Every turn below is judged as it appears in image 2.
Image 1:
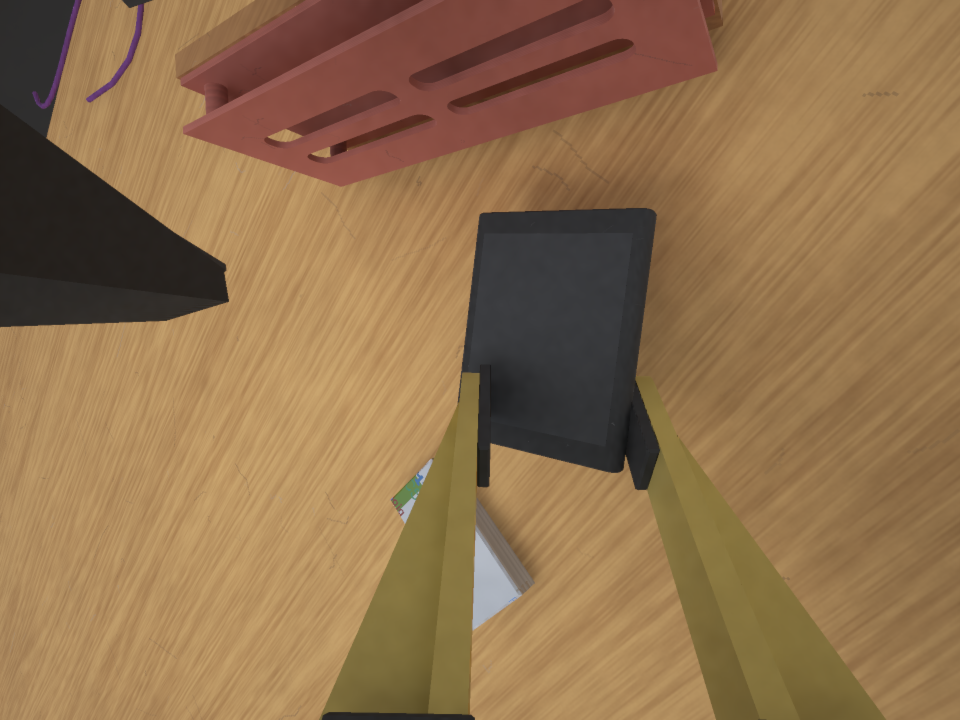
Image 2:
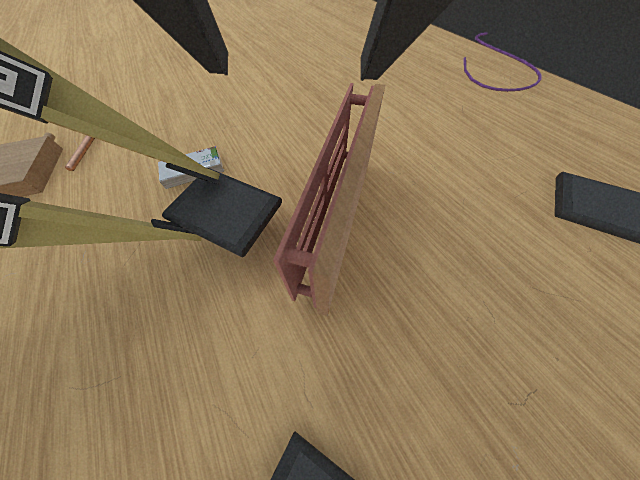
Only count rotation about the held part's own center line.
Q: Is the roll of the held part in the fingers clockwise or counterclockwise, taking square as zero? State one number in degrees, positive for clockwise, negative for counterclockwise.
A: 31
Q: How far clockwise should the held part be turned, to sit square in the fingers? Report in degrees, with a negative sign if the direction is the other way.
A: -31
